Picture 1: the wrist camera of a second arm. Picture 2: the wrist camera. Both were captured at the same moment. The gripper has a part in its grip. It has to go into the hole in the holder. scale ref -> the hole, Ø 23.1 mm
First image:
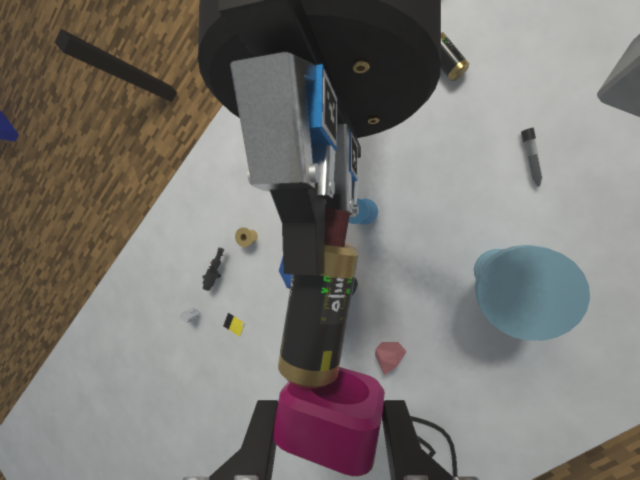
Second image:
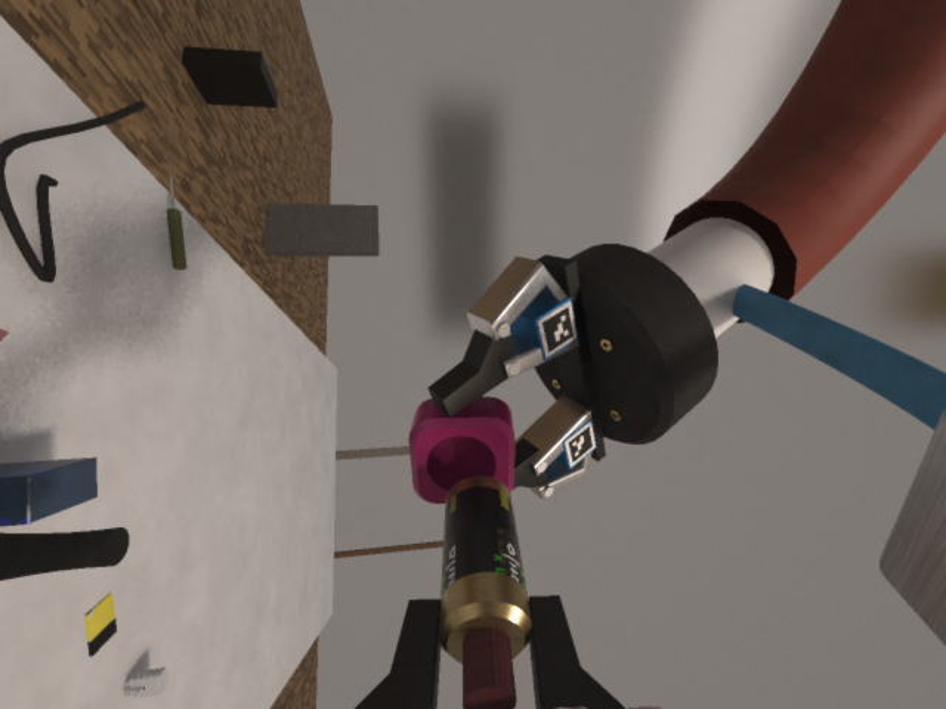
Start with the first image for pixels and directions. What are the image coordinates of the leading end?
[307, 373]
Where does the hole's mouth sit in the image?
[338, 385]
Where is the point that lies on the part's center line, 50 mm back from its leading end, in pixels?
[330, 236]
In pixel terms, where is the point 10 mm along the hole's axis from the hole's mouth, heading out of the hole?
[342, 358]
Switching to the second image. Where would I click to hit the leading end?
[478, 498]
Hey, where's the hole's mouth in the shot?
[461, 465]
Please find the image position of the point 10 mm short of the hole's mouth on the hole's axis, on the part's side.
[460, 486]
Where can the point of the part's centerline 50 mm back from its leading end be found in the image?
[487, 656]
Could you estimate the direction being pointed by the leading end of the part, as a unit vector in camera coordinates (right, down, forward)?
[-0.06, -0.37, 0.93]
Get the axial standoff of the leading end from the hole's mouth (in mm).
3.5 mm
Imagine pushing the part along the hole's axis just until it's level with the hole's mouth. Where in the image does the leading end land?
[478, 491]
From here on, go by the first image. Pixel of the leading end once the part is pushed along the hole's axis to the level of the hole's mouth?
[305, 383]
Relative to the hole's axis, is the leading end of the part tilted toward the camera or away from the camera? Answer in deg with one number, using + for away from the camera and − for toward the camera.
2.3
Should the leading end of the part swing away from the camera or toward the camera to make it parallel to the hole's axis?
toward
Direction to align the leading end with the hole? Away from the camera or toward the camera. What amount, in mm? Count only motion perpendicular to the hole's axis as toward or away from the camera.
away, 3.1 mm
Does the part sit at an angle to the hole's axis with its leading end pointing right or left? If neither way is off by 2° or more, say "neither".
neither
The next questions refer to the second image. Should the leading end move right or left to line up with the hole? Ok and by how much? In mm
left, 5.9 mm
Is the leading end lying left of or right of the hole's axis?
right
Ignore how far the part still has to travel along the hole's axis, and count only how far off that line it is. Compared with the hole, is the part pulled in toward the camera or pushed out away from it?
Pushed out
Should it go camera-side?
Yes.
